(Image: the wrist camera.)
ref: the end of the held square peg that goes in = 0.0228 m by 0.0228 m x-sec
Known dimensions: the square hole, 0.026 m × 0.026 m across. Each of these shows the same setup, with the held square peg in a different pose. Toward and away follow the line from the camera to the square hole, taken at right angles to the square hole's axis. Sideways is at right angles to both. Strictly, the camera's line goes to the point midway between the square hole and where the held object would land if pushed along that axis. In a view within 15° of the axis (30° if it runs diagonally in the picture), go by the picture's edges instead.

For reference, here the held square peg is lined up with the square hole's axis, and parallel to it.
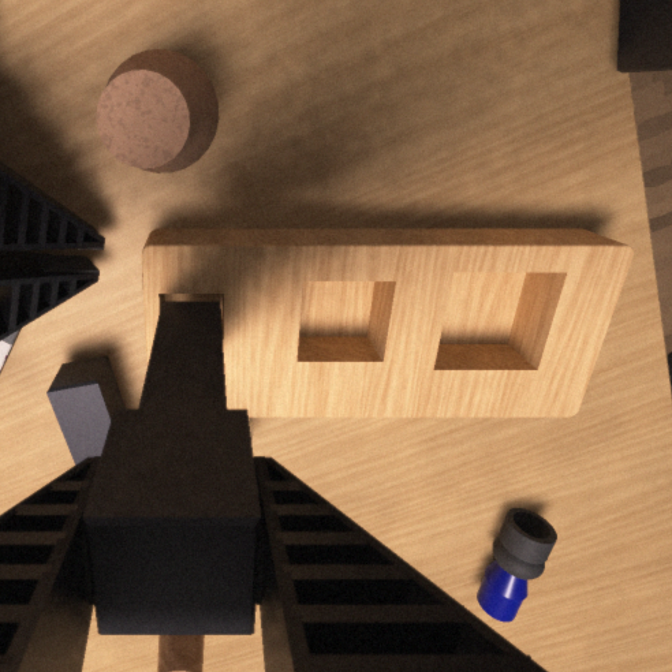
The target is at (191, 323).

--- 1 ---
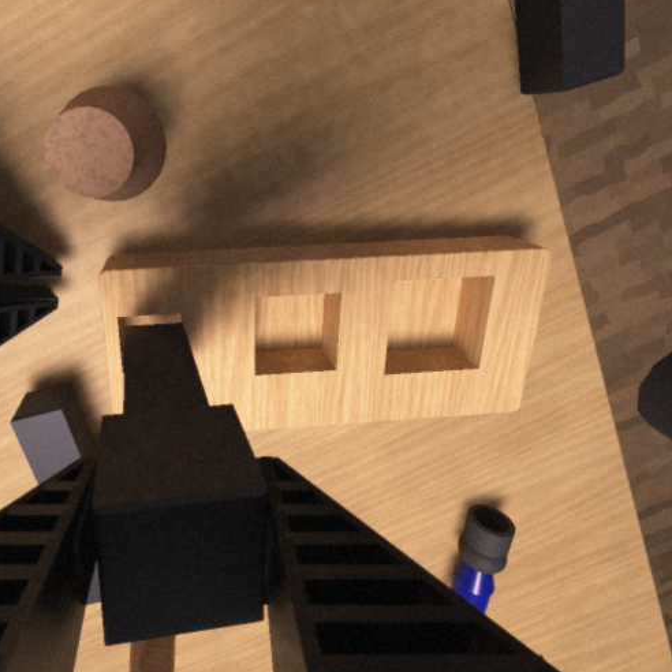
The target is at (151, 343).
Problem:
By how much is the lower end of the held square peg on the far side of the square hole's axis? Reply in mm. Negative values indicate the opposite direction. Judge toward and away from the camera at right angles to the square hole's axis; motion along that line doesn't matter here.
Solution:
-0.7
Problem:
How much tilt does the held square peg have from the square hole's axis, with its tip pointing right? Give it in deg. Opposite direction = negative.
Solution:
-4
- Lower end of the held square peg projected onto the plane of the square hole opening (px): (155, 342)

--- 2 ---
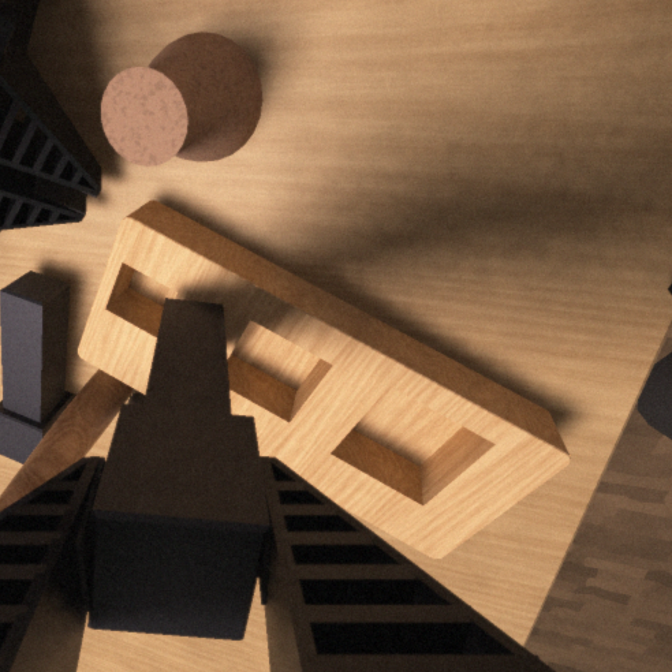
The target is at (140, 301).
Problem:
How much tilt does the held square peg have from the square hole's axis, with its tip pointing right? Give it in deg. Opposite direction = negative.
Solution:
-11
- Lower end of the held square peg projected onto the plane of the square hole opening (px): (195, 319)

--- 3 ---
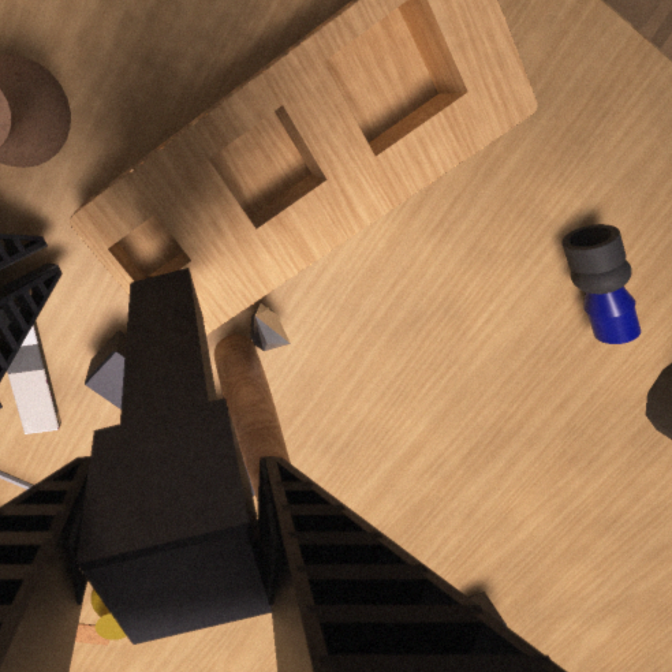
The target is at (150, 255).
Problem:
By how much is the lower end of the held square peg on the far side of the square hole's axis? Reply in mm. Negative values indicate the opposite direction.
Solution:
9.2
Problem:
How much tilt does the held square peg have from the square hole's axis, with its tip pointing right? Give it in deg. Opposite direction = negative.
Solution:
-1
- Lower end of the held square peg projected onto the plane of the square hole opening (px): (166, 275)

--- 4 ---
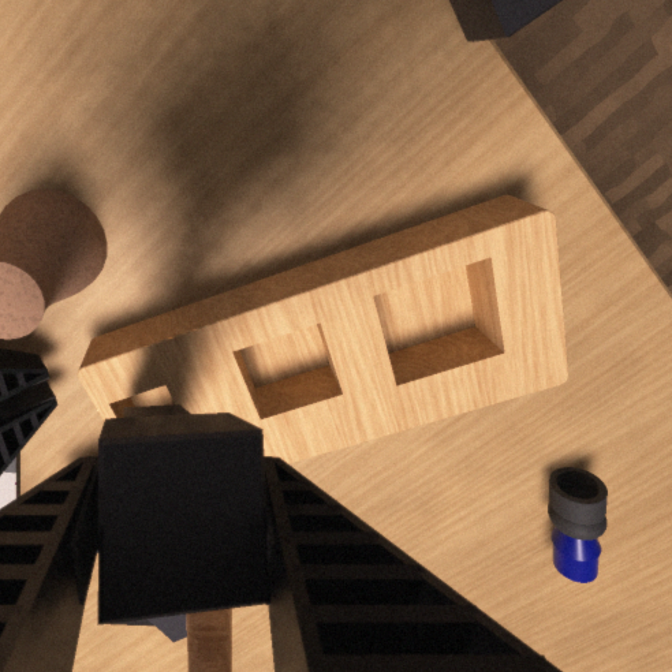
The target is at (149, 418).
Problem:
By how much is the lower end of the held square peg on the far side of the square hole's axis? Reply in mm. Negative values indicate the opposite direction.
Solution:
0.3
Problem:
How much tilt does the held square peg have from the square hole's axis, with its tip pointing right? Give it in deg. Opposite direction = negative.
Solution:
-4
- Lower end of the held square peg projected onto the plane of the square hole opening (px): (154, 419)

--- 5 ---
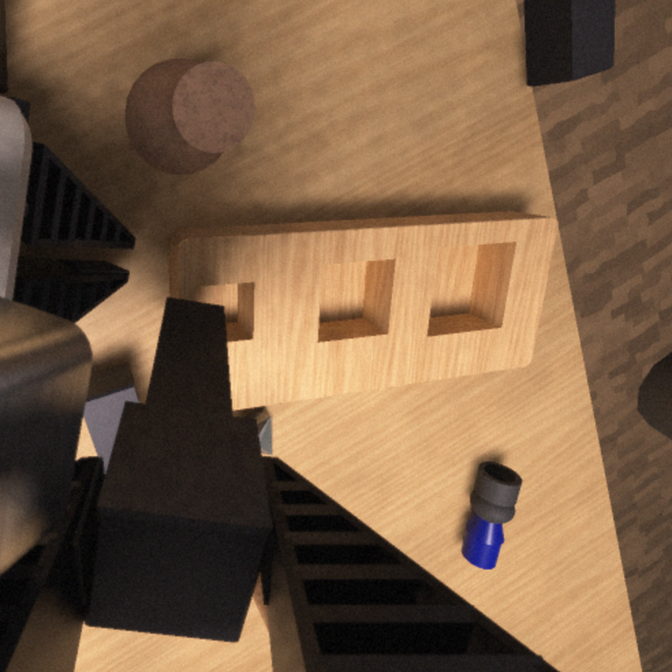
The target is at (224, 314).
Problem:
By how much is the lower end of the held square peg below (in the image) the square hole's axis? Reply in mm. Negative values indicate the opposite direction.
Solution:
1.4
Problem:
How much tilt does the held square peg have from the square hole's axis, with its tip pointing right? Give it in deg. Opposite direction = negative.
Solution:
14
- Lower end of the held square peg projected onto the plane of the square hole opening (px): (187, 320)

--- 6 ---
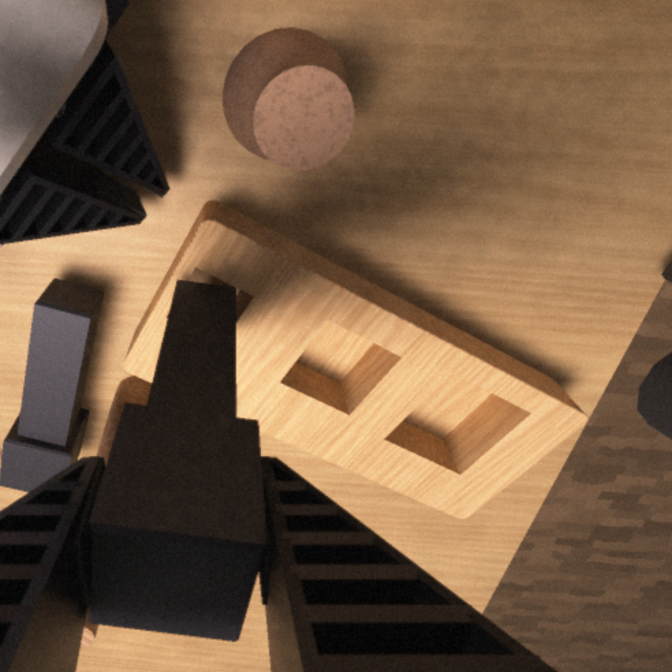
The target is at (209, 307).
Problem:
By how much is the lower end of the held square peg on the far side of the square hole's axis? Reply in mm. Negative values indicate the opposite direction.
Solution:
-0.6
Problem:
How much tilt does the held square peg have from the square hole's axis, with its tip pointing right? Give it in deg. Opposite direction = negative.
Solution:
0
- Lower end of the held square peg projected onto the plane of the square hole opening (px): (203, 305)

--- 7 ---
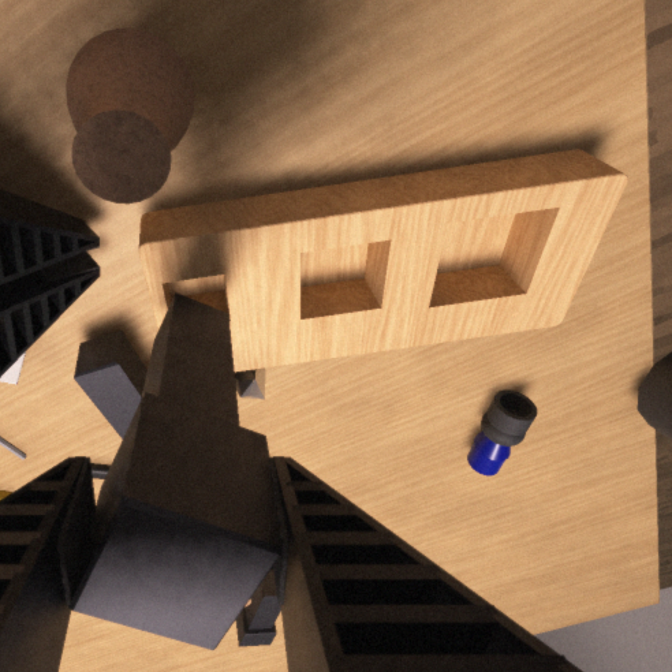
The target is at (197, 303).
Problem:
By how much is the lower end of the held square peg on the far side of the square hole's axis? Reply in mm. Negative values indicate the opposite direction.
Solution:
0.5
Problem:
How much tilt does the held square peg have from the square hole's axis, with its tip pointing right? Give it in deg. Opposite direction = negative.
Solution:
4
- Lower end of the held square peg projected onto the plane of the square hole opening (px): (189, 304)
